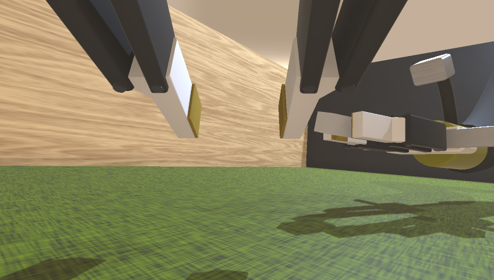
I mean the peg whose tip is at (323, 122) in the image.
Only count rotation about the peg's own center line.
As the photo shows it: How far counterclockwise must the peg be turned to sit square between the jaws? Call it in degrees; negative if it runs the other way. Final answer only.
14
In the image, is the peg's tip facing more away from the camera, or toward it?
Toward
